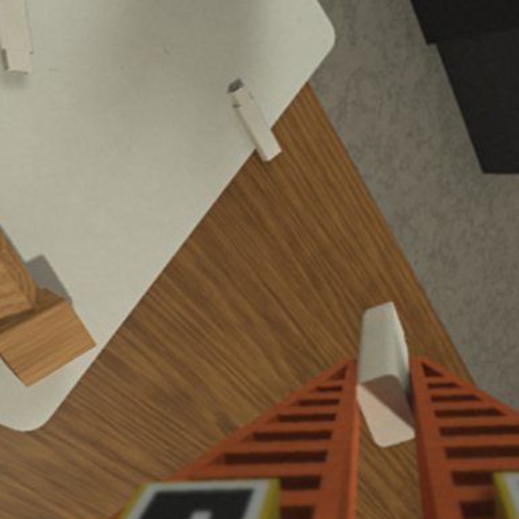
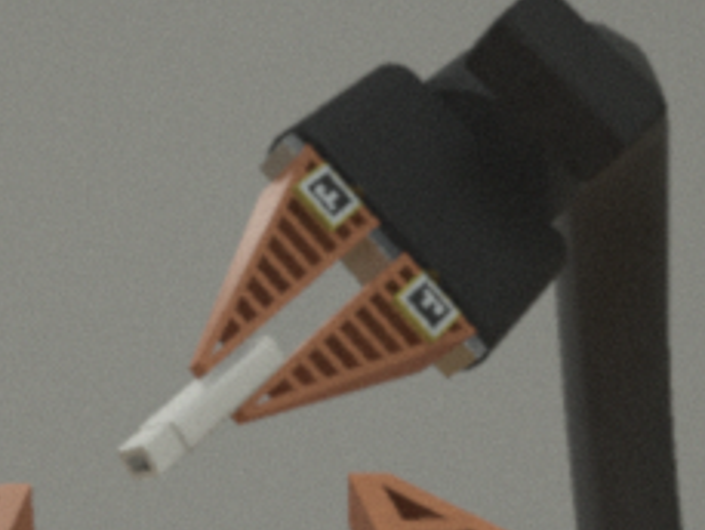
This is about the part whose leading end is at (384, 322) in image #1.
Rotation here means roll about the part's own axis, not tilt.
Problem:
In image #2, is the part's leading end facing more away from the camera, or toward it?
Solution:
Toward

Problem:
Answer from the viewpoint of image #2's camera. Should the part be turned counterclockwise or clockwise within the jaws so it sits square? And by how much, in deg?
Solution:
Counterclockwise, 18°

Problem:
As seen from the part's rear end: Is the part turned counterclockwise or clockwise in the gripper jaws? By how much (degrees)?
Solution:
Counterclockwise, 18°
